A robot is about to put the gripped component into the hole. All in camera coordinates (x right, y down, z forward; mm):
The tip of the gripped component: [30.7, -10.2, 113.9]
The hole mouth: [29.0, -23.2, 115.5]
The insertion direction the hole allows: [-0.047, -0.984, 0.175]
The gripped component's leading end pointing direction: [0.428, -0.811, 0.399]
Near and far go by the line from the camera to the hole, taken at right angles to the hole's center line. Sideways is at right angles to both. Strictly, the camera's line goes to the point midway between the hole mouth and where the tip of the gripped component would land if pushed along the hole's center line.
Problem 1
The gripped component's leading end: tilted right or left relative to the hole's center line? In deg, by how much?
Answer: right, 22°
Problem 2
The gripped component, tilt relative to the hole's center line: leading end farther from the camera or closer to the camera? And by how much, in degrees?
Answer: farther, 24°
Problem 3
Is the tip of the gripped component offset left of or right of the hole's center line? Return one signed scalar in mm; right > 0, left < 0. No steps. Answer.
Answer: 0.8
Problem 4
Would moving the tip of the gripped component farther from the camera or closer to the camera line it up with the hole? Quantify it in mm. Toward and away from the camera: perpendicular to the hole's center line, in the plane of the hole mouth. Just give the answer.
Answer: closer, 0.9 mm
